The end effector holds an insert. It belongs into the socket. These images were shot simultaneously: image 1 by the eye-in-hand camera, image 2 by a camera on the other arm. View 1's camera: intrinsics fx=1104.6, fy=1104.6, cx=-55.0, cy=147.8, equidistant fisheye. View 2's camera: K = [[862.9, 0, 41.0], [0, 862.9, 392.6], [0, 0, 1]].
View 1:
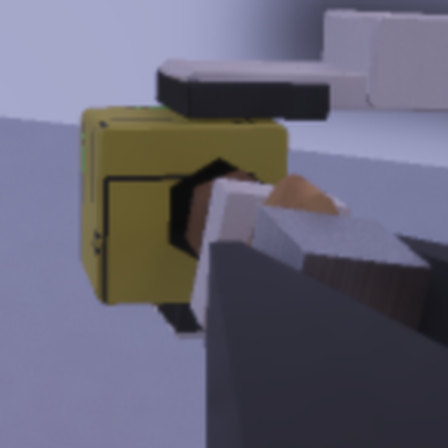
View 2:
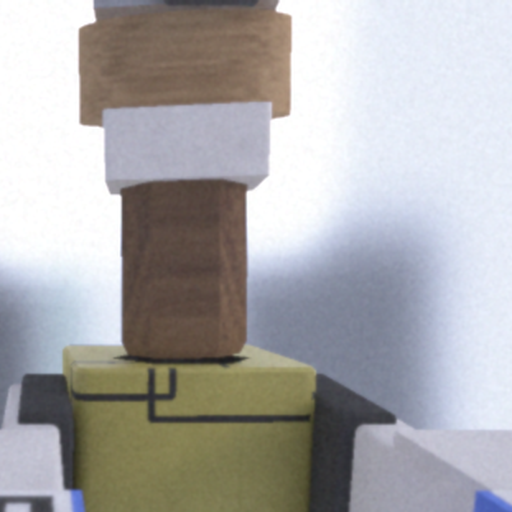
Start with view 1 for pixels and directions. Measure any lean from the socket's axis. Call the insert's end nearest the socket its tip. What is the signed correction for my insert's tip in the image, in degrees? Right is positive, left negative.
-2°

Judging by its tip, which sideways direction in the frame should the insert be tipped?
Left

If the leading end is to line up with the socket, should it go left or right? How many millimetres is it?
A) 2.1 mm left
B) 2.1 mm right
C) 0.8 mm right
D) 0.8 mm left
A

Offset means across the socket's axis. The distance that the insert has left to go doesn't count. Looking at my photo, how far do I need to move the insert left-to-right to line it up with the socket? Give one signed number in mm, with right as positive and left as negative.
-2.1 mm

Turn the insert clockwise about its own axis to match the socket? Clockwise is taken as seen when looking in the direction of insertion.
no

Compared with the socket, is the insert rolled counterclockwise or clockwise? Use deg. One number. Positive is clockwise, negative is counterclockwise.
9
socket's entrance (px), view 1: [217, 214]
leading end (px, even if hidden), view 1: [230, 215]
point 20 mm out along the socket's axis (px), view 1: [245, 241]
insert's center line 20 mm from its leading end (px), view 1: [255, 244]
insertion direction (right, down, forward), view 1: [0.00, -0.17, 0.99]
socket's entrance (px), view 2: [181, 357]
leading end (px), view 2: [183, 354]
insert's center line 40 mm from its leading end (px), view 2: [183, 76]
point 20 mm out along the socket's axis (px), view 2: [184, 223]
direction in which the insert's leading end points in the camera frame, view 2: [0.02, 0.99, 0.12]
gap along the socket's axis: 0.8 mm
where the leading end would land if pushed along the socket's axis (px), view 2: [183, 359]
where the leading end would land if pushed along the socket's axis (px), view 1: [228, 214]
